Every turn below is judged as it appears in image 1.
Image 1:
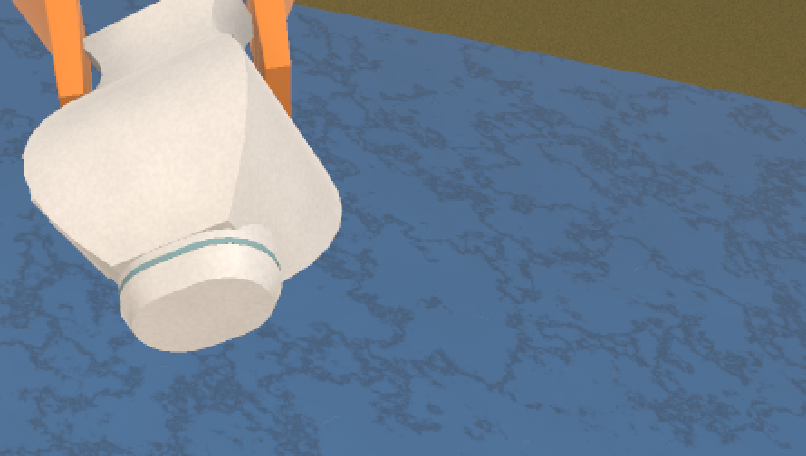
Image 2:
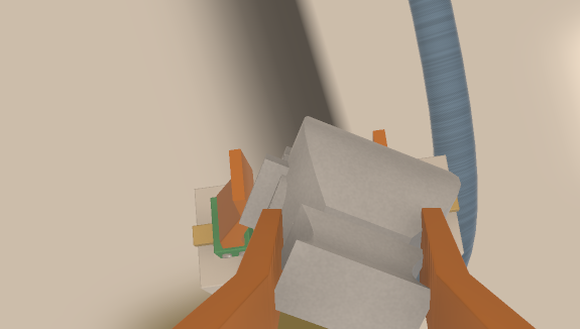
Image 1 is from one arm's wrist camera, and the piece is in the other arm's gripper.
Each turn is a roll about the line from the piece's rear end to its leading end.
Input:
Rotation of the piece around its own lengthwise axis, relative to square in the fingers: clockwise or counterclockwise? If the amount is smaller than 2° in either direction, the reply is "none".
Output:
Counterclockwise

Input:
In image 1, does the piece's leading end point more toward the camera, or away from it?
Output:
Toward
